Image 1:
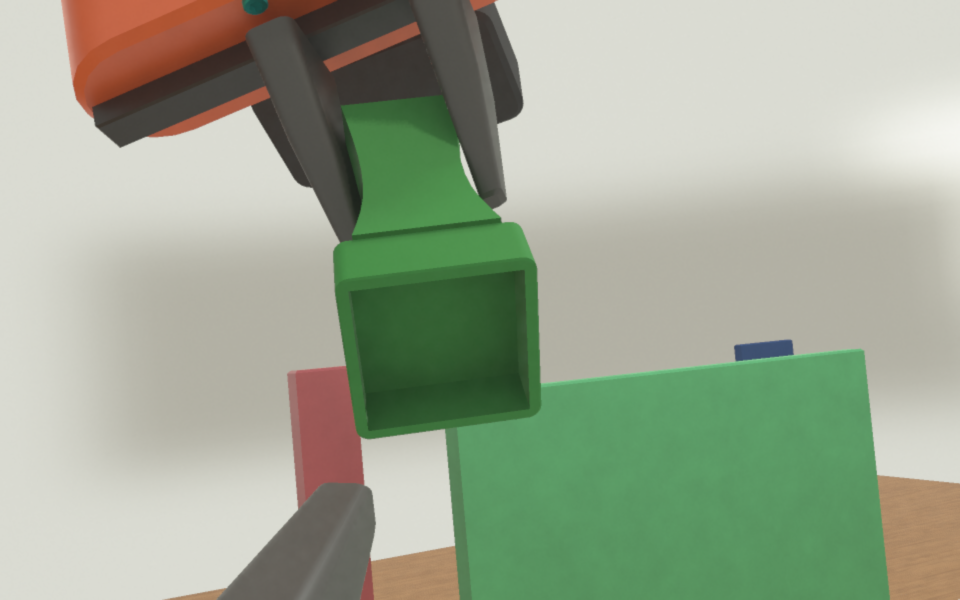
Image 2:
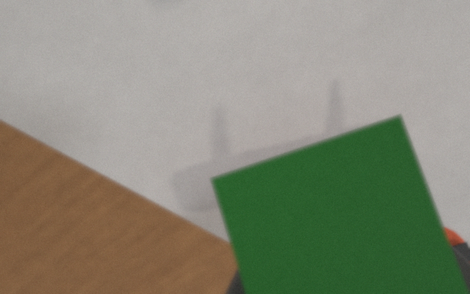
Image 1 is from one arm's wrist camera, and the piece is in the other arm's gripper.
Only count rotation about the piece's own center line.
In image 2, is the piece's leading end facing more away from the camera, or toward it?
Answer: Away

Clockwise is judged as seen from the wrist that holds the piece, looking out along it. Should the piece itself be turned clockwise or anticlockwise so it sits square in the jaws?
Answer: Clockwise

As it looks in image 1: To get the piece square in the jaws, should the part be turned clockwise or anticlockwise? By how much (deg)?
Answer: 18 deg anticlockwise
